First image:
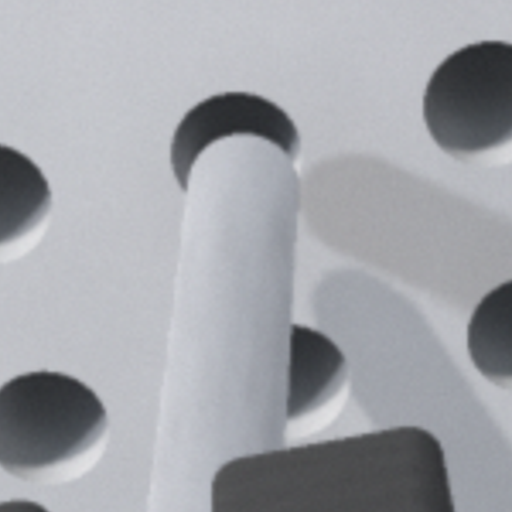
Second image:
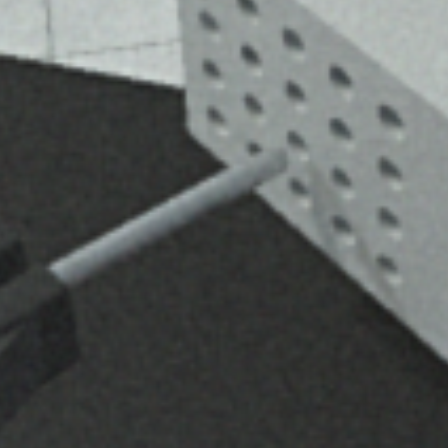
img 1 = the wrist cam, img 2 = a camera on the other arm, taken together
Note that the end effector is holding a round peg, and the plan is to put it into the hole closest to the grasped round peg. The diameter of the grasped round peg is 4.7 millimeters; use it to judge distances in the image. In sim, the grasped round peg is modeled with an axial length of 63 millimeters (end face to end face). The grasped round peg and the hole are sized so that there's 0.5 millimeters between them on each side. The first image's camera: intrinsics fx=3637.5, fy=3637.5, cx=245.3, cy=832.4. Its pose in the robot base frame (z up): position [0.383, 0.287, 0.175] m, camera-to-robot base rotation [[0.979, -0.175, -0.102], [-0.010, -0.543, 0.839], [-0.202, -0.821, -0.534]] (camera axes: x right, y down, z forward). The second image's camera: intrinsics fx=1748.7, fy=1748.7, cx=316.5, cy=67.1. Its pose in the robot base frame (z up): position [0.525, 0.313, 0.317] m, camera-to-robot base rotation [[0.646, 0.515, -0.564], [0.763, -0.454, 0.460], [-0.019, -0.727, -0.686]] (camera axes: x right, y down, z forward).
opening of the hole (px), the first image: (236, 154)
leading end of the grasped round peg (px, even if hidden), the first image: (244, 181)
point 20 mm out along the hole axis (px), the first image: (240, 357)
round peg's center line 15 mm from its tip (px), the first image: (231, 327)
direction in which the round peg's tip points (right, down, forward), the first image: [0.03, -0.53, 0.85]
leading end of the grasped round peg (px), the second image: (282, 156)
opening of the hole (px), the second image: (297, 145)
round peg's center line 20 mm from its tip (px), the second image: (179, 213)
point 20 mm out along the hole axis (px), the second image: (198, 206)
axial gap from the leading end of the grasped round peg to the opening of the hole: 3 mm
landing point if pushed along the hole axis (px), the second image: (298, 146)
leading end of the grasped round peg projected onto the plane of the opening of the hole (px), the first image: (243, 150)

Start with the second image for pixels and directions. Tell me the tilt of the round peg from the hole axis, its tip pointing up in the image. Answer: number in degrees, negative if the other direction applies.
-3

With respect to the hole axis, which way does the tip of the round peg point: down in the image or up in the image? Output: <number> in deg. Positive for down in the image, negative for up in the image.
3

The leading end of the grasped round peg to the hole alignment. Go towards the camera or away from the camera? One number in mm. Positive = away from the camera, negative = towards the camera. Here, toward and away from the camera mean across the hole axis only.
0

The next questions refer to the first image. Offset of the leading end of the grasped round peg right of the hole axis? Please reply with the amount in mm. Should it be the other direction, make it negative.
0
